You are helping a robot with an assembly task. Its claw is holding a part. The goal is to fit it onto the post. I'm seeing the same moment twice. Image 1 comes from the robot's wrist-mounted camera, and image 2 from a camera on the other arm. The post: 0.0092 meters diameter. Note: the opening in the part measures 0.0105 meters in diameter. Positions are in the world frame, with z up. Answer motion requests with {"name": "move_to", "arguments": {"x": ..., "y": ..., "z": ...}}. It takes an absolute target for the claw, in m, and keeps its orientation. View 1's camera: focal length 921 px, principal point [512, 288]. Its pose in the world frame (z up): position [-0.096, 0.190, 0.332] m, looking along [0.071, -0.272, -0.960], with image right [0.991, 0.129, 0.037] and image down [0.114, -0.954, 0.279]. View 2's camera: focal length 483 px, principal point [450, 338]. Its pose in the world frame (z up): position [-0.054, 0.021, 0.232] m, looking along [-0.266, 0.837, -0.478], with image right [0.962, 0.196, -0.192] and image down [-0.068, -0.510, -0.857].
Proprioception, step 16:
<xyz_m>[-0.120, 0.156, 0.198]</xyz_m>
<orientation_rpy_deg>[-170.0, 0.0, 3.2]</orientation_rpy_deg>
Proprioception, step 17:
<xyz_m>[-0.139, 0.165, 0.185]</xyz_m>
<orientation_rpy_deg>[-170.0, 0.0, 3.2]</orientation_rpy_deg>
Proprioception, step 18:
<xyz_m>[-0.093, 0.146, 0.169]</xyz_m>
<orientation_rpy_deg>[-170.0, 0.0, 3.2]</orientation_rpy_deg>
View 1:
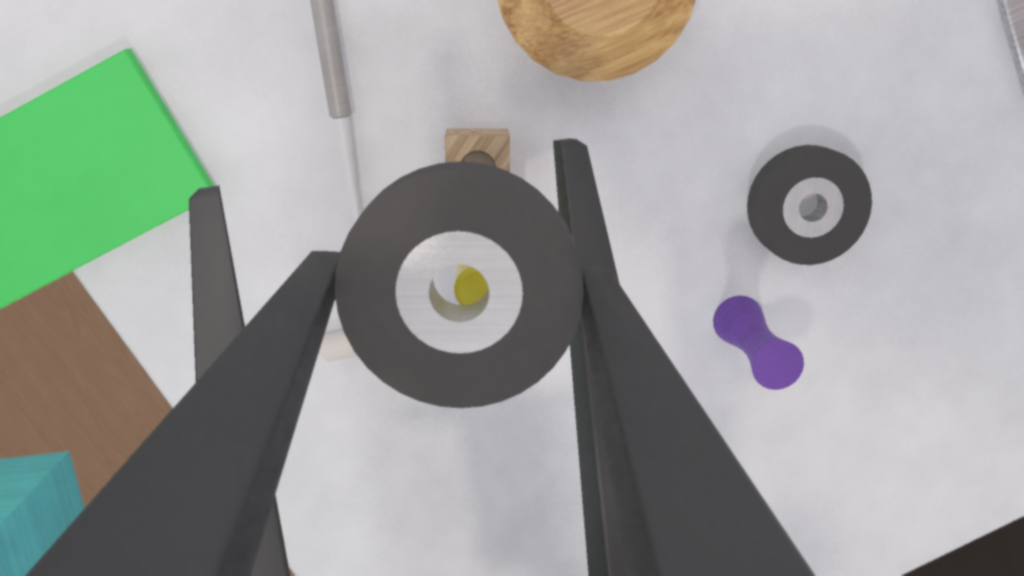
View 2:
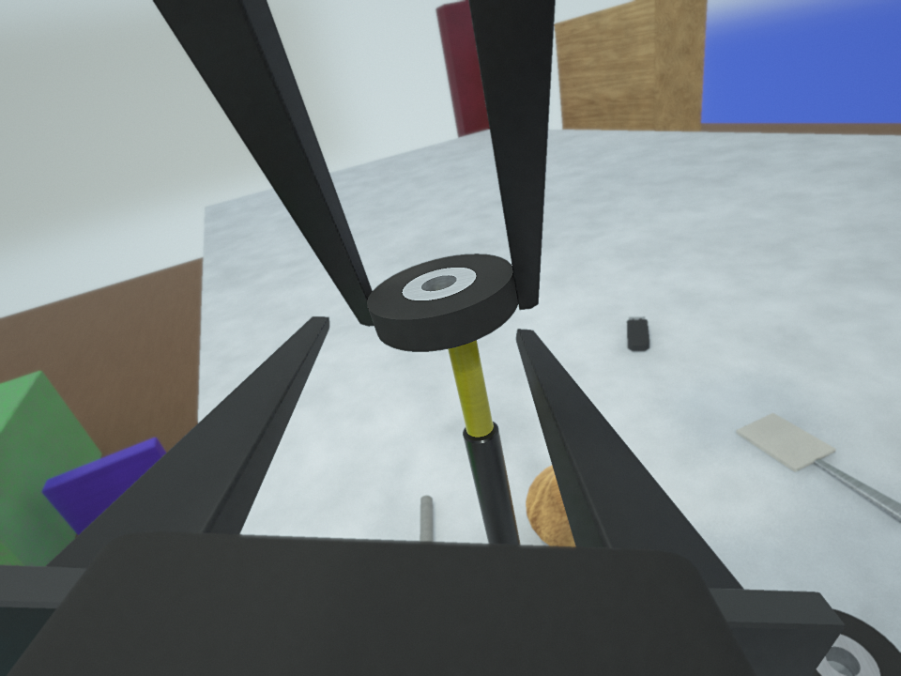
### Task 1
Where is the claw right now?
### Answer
[-0.093, 0.146, 0.169]
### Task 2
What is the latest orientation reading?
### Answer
[-170.0, 0.0, 3.2]
